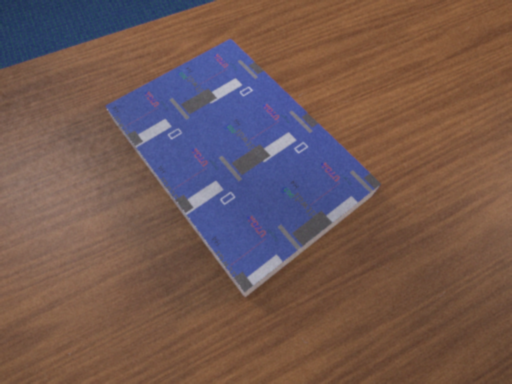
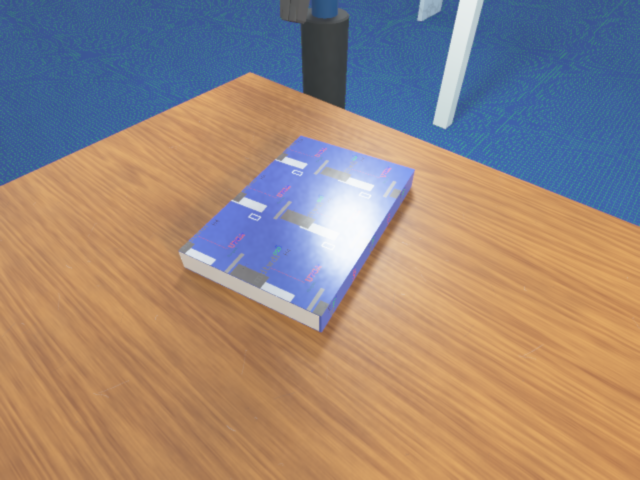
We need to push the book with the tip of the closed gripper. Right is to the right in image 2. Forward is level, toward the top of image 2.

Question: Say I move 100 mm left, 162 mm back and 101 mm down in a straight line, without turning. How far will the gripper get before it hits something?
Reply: All the way
